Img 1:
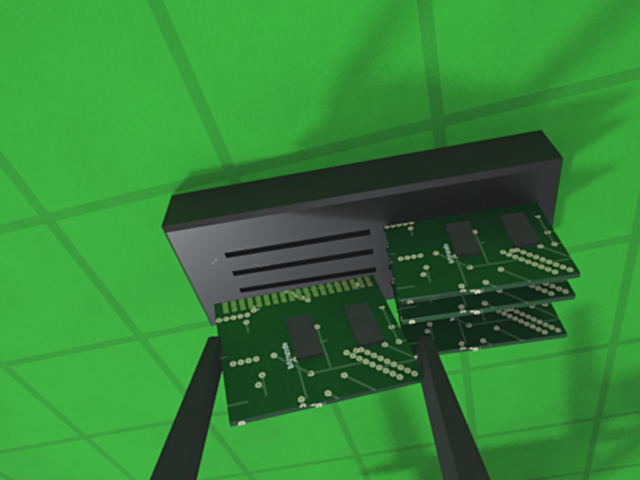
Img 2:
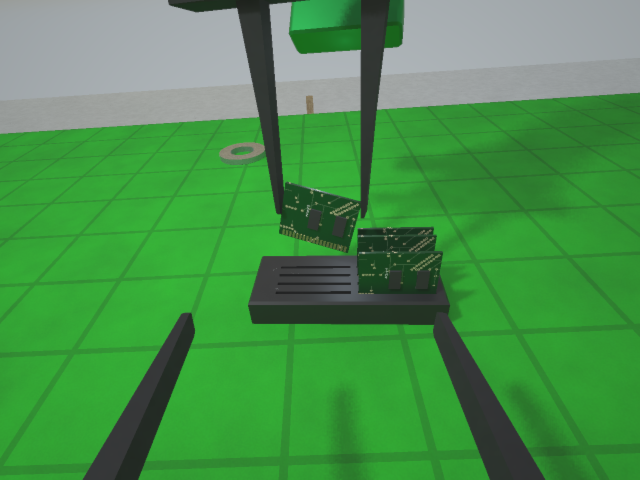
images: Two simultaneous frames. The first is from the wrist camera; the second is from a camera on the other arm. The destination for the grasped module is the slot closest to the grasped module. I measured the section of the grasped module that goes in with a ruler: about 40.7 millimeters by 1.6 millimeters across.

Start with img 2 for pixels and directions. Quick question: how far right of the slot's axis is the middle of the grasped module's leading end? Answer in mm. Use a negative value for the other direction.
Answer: -0.2
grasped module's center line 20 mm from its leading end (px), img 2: (319,213)
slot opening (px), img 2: (315,267)
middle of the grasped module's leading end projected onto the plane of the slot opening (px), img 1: (295,244)
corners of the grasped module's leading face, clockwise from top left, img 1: (214,303), (372,274), (371,278), (215,307)
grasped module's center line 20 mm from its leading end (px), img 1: (315,352)
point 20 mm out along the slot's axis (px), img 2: (313,239)
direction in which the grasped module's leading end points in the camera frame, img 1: [-0.25, -0.60, 0.76]

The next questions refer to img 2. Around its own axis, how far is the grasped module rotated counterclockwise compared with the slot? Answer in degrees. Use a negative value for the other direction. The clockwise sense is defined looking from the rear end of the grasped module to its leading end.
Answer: -11

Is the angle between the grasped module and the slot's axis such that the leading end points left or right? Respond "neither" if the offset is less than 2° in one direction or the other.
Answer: left

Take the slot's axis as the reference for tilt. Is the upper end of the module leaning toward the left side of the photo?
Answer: No
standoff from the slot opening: 17.8 mm
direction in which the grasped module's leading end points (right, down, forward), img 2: [-0.16, 0.79, 0.59]
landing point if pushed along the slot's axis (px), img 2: (315,267)
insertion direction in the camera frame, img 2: [0.06, 0.82, 0.58]
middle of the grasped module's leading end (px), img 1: (295,290)

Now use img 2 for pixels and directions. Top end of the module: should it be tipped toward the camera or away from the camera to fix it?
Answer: away

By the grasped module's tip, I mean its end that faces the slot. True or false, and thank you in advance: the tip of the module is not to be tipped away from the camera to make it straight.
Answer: True
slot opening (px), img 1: (296,243)
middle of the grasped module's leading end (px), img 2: (313,242)

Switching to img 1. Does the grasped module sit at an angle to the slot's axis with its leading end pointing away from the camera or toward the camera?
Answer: away

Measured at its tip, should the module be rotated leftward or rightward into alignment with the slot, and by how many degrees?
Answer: Rightward, 13°

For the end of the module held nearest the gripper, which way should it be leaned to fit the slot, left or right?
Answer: left
